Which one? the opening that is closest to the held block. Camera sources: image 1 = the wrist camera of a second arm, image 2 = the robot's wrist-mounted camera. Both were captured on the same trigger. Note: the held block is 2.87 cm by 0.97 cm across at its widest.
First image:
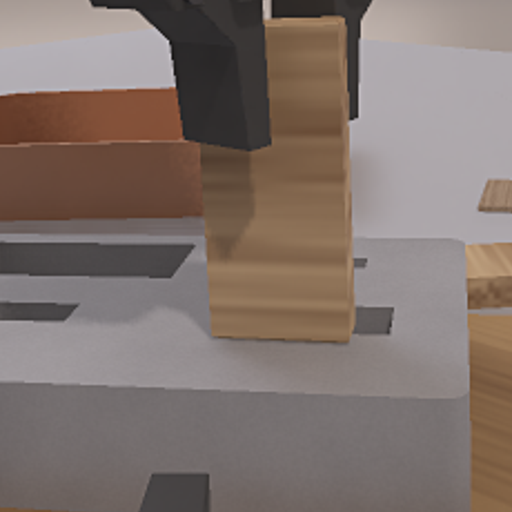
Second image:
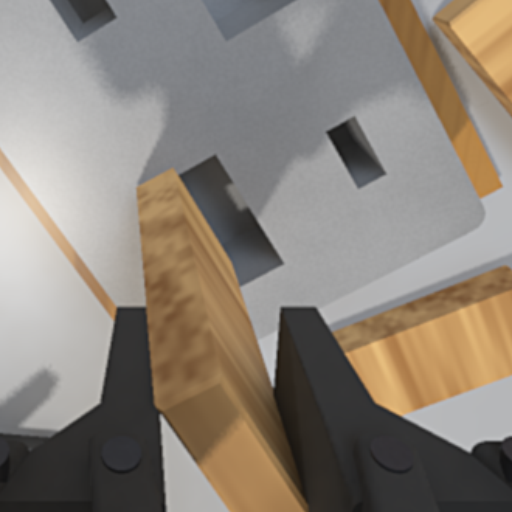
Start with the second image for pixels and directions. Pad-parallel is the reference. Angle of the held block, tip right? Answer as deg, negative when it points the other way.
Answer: -1
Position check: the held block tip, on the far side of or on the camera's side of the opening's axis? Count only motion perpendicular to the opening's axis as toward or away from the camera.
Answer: camera's side
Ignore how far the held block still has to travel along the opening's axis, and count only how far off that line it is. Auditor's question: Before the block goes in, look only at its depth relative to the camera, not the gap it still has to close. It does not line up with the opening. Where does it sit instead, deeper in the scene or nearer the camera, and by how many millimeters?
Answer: Nearer the camera, 2.7 mm
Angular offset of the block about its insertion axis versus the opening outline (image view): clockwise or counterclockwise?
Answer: clockwise
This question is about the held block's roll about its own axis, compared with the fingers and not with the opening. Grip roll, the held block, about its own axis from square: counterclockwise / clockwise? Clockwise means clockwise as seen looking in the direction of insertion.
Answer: counterclockwise
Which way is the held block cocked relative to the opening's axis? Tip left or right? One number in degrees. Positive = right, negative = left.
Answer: -1
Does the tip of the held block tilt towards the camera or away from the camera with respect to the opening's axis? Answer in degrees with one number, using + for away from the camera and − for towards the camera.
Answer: 0
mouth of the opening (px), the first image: (313, 318)
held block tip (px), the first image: (284, 332)
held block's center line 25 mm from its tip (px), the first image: (278, 216)
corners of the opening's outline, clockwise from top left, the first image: (244, 303), (394, 307), (390, 335), (230, 330)
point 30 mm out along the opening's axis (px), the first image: (307, 184)
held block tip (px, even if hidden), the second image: (184, 224)
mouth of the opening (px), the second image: (224, 225)
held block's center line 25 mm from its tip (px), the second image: (199, 288)
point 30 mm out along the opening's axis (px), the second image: (249, 306)
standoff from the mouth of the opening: 0.0002 m
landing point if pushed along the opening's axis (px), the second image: (184, 224)
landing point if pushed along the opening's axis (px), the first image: (284, 333)
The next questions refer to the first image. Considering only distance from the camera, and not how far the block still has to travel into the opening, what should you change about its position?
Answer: Move it farther from the camera
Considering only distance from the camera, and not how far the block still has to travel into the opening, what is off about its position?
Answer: It is too close to the camera
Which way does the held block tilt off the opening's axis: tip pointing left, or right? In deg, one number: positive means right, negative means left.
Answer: 0
